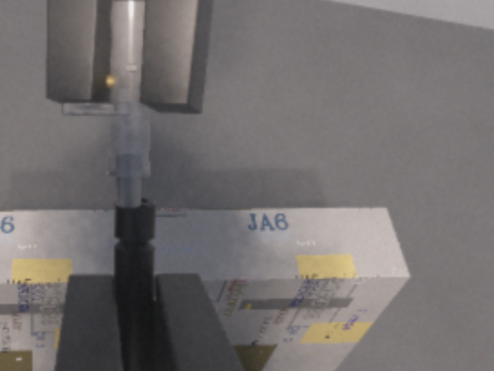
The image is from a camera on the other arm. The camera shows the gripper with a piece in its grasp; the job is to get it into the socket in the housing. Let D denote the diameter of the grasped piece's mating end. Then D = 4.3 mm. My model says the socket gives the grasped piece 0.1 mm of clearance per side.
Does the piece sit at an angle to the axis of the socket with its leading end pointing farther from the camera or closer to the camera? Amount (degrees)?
0 degrees
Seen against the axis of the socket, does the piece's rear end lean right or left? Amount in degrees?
0 degrees
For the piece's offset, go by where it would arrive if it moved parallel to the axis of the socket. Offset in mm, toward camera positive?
4 mm
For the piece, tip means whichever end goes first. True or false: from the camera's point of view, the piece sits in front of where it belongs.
True
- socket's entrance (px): (135, 200)
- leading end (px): (128, 204)
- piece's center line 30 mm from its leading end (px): (131, 26)
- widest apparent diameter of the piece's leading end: 25 px
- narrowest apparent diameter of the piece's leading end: 6 px
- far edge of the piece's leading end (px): (128, 201)
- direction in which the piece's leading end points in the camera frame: [-0.02, 1.00, 0.04]
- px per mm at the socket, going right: 5.8
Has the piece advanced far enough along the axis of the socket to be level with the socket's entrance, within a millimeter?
yes
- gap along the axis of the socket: 0 mm
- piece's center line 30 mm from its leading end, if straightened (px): (131, 26)
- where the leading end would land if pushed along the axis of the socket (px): (128, 205)
